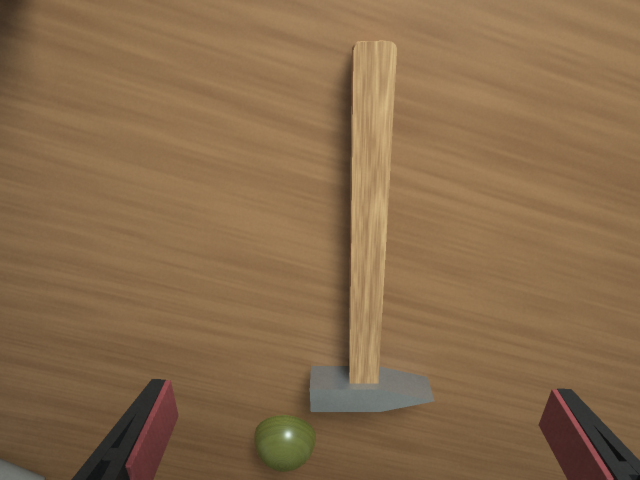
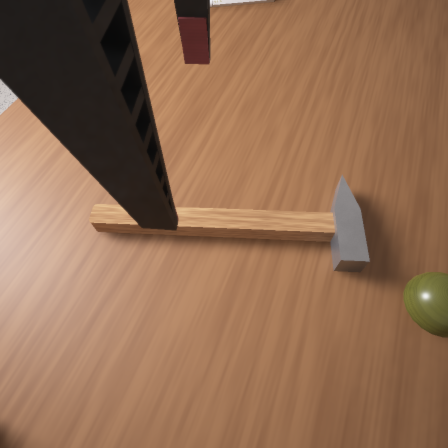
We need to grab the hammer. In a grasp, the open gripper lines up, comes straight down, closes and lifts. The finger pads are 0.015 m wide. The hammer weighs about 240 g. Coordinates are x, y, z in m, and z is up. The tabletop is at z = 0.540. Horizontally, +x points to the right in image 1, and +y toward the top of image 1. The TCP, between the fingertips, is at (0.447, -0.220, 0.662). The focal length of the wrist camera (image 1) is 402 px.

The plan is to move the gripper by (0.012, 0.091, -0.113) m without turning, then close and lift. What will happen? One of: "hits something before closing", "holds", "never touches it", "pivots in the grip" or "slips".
pivots in the grip

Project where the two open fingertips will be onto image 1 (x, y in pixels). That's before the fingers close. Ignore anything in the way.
(255, 48) and (502, 50)
